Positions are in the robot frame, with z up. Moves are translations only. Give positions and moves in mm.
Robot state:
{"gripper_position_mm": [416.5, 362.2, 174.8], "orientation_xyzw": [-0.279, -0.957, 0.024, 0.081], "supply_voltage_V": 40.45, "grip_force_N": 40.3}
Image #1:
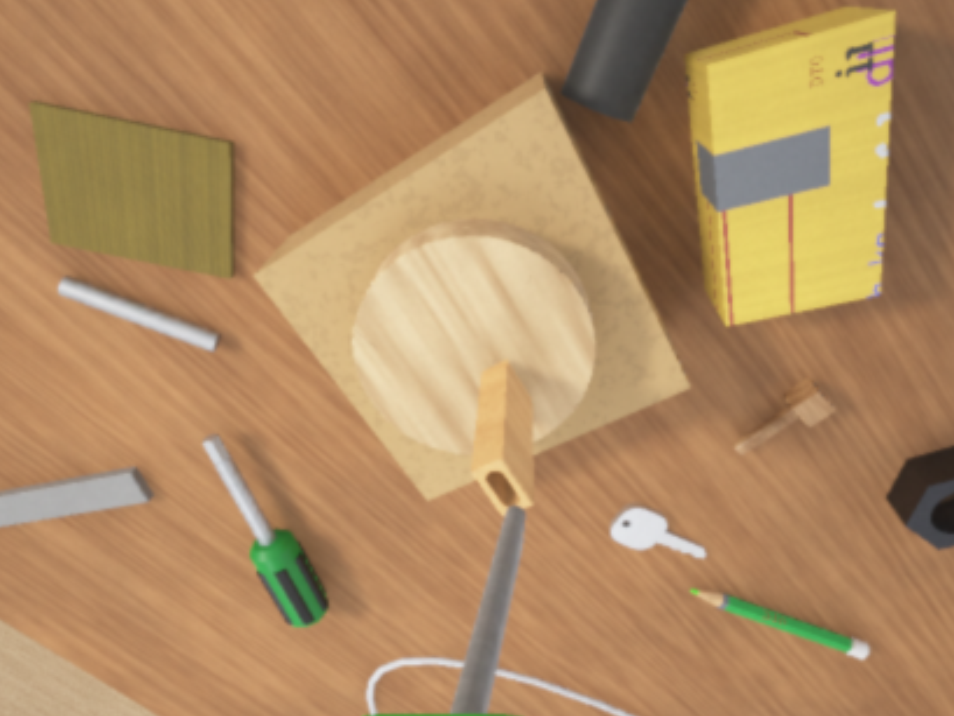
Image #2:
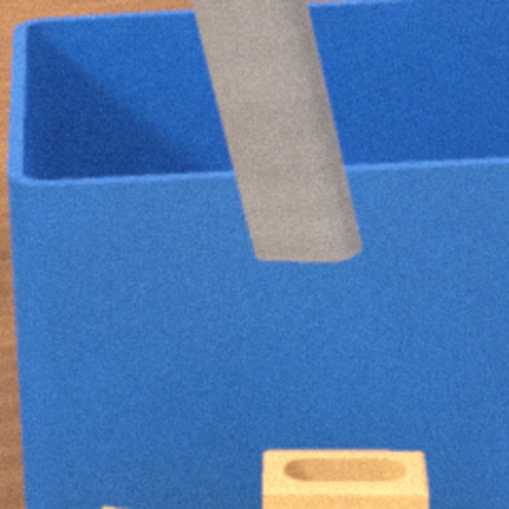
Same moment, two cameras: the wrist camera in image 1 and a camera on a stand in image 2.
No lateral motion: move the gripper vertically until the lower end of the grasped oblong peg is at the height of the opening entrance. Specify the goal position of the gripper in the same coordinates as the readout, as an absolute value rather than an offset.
[416.5, 362.2, 155.1]
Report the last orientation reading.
[-0.279, -0.957, 0.024, 0.081]
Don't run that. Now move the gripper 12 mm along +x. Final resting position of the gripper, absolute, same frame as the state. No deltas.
[428.5, 362.2, 174.8]
